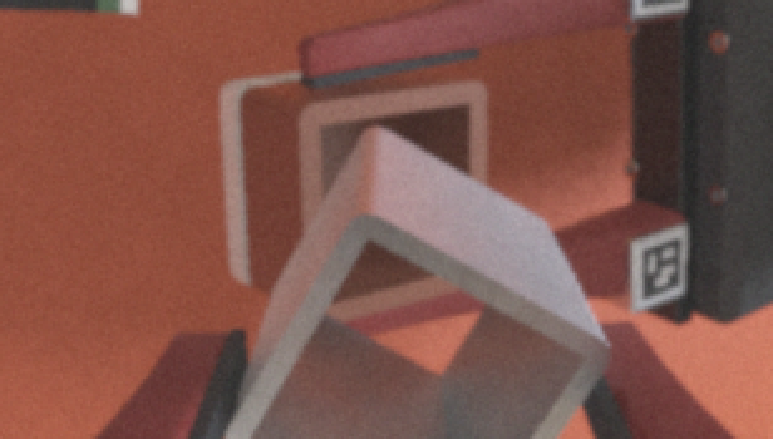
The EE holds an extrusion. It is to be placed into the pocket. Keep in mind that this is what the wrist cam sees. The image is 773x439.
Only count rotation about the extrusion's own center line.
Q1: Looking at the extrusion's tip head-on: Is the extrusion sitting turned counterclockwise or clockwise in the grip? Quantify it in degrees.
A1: 31 degrees counterclockwise
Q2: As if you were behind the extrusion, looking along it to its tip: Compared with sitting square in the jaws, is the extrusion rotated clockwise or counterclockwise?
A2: Clockwise
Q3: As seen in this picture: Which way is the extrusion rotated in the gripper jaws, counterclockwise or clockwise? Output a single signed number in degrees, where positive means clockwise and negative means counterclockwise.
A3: +31
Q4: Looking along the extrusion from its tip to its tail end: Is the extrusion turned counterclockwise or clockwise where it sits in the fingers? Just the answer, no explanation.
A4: Counterclockwise
